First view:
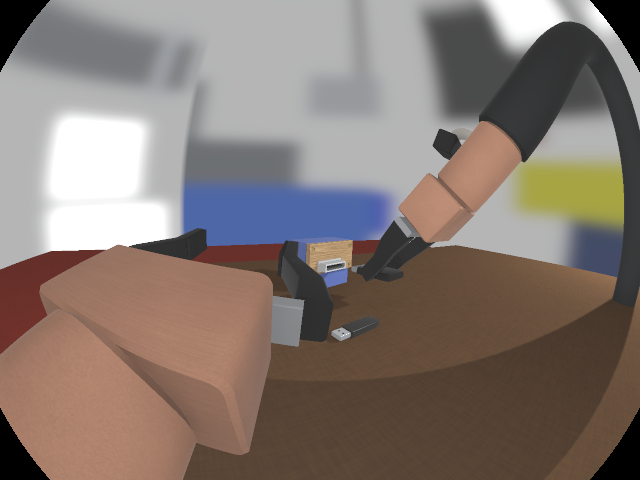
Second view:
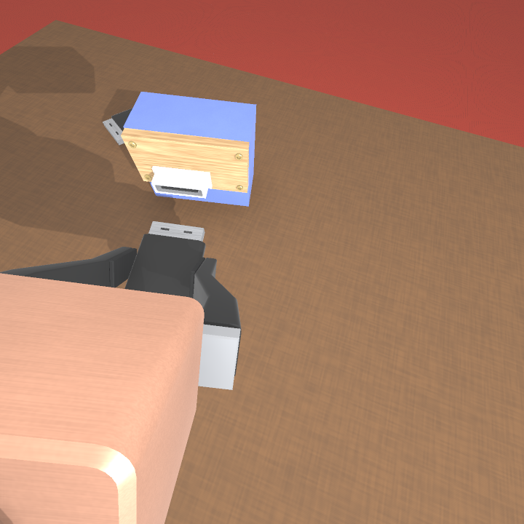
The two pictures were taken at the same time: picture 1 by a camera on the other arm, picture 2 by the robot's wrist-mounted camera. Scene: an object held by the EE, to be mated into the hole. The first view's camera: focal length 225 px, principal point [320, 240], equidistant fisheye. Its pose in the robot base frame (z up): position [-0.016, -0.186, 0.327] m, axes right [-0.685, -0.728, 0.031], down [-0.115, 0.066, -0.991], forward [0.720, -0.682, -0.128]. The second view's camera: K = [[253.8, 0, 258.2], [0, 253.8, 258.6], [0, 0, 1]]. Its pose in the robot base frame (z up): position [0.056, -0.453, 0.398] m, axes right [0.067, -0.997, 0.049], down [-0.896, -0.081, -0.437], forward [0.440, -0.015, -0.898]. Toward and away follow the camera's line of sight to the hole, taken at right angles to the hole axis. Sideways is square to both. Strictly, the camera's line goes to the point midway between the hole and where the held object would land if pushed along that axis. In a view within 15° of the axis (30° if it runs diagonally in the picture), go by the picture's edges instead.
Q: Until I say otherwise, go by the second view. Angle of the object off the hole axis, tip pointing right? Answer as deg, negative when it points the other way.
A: 0.0
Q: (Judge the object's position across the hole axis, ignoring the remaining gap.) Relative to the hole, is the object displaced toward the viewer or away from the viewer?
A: Toward the viewer
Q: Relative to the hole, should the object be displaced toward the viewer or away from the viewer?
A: Away from the viewer
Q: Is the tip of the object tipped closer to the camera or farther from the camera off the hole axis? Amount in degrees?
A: 0.0°
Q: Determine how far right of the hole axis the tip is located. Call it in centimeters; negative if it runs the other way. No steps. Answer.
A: 0.66
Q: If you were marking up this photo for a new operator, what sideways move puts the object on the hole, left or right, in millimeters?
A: Left, 6.6 mm
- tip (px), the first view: [359, 267]
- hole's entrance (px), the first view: [336, 266]
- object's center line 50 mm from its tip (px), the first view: [395, 276]
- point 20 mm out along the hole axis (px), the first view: [347, 269]
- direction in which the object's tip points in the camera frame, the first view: [-0.66, -0.12, 0.74]
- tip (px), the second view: [179, 226]
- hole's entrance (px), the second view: [179, 190]
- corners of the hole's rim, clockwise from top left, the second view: [154, 185], [201, 190], [202, 196], [157, 191]
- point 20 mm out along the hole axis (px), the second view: [171, 213]
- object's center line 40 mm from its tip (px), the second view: [162, 286]
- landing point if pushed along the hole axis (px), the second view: [190, 187]
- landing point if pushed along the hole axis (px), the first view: [340, 262]
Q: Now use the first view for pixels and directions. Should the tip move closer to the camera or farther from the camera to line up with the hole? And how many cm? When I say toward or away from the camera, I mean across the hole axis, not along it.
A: closer, 0.70 cm
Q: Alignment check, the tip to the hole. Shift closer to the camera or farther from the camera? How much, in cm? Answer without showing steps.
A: closer, 0.70 cm
